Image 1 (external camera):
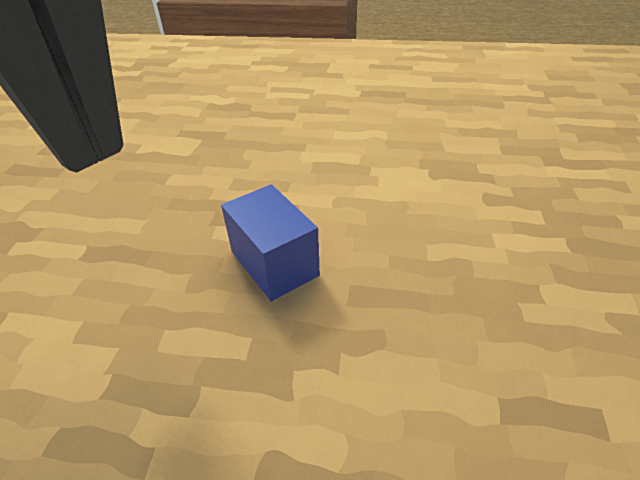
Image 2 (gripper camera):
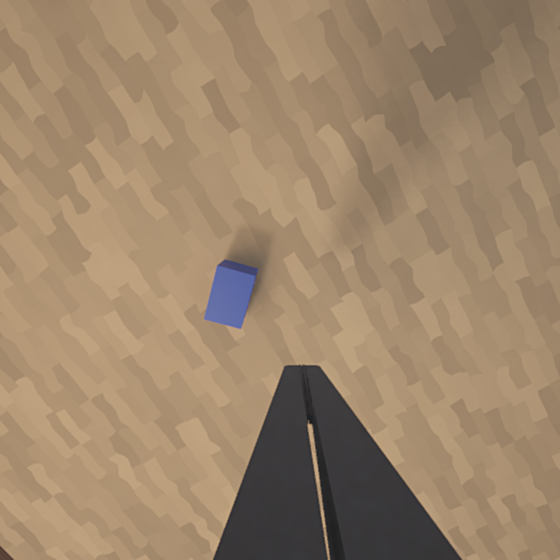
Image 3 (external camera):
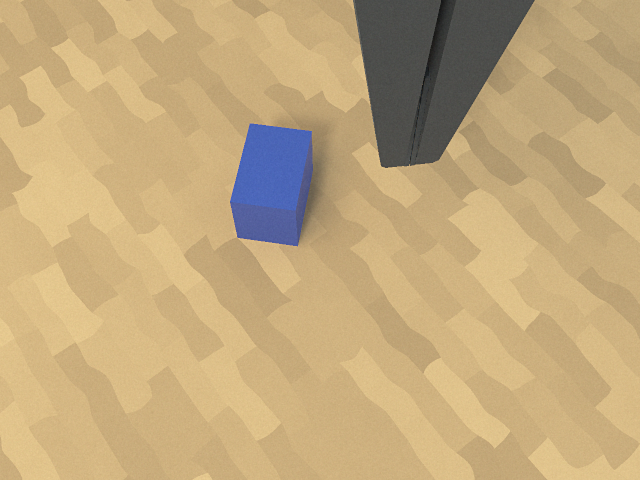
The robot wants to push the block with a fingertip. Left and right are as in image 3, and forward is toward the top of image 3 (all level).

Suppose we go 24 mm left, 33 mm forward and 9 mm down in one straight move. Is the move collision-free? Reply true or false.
true
